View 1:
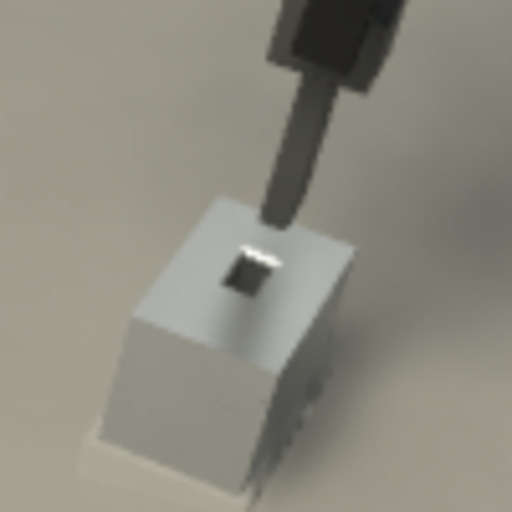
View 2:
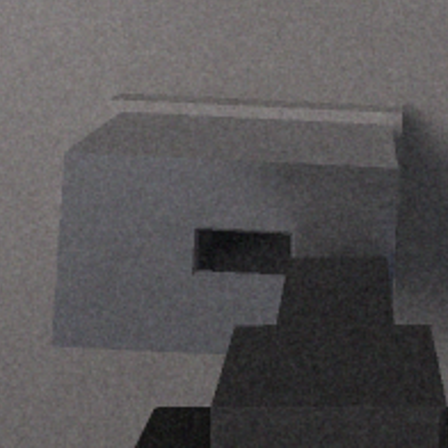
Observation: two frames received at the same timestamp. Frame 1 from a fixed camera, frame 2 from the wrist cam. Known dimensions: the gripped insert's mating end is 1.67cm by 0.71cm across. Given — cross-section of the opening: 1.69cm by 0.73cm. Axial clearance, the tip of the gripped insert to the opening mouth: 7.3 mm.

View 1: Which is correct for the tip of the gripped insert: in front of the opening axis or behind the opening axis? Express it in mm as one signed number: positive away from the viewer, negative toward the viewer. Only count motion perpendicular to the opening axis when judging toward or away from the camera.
17.0
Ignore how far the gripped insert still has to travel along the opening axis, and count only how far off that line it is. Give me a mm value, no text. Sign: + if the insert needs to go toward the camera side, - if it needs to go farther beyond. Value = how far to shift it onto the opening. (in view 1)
17.0
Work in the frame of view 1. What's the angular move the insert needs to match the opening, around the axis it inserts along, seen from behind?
2.8 degrees clockwise
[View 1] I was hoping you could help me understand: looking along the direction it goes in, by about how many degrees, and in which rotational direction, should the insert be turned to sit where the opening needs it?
2.8° clockwise
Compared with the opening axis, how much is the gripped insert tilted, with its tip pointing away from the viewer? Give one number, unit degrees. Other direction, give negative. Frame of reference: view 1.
-0.5
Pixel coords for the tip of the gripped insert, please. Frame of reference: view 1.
(280, 213)
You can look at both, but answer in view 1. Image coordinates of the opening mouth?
(249, 273)
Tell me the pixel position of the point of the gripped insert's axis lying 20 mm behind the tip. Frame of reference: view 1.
(303, 139)
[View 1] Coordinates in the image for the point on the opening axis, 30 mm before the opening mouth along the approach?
(283, 161)
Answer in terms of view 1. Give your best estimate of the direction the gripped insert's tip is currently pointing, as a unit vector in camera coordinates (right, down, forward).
[-0.20, 0.81, 0.55]
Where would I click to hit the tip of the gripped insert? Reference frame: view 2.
(337, 275)
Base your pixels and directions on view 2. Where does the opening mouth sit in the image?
(244, 253)
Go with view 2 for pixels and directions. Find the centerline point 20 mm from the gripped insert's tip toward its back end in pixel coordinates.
(335, 333)
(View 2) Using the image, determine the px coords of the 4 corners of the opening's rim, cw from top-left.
(198, 231), (291, 235), (289, 276), (196, 272)
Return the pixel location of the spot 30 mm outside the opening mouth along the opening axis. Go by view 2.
(213, 336)
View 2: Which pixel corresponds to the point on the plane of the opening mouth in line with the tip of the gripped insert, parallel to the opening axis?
(338, 258)
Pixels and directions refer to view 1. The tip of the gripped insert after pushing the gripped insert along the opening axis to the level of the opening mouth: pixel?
(272, 239)
